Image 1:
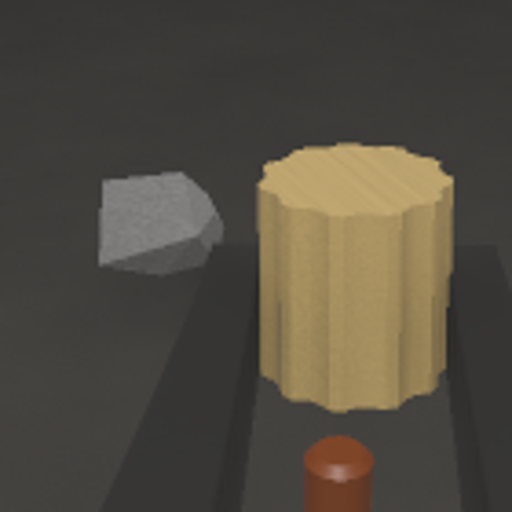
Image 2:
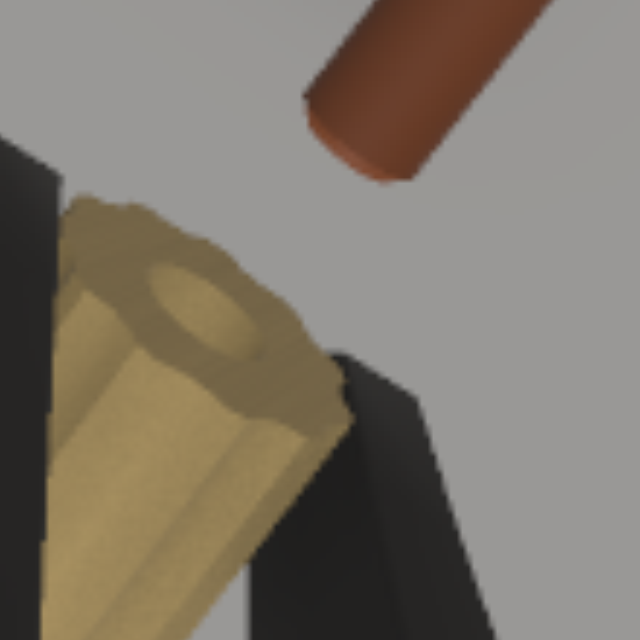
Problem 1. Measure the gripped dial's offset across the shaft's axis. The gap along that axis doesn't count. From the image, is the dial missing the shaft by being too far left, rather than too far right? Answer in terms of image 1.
No
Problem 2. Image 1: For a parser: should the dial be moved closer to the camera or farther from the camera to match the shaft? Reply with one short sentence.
It should be moved farther from the camera.
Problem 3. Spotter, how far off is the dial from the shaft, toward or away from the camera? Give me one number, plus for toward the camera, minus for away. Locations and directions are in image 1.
+1 mm
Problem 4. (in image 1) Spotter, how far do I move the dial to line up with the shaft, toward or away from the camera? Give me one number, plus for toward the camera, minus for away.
-1 mm
